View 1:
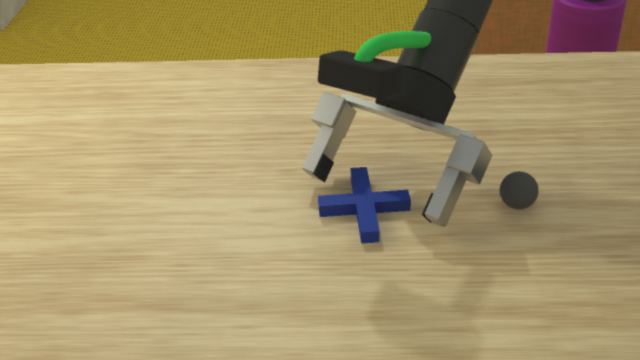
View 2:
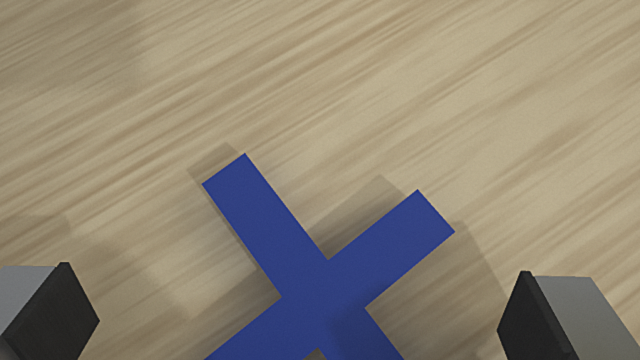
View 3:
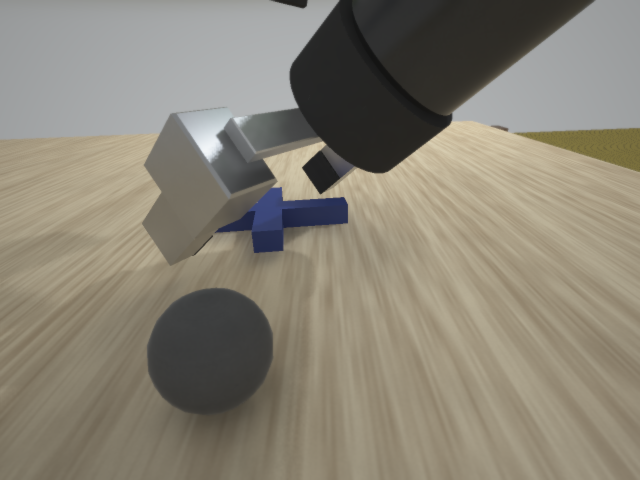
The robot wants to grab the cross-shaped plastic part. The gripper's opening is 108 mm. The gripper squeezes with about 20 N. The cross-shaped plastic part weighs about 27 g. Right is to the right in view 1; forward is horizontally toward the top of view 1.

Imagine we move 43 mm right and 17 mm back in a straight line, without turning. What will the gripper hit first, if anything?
The cross-shaped plastic part
